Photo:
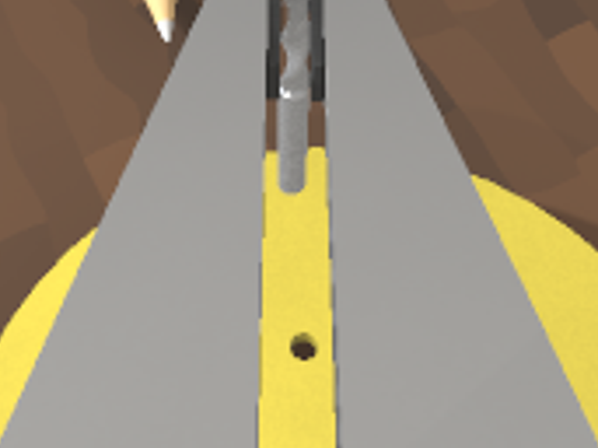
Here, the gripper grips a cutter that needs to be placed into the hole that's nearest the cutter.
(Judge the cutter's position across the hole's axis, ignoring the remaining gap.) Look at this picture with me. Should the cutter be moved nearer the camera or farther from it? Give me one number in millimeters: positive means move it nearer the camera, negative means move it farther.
+2.4 mm
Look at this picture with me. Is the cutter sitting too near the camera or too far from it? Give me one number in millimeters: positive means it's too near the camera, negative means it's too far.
-2.4 mm
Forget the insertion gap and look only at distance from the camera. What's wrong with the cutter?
Too far from the camera.
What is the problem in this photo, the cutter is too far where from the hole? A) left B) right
A
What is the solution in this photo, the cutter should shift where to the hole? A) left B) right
B
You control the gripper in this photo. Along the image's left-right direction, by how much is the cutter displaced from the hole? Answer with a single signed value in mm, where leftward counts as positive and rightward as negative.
+2.4 mm
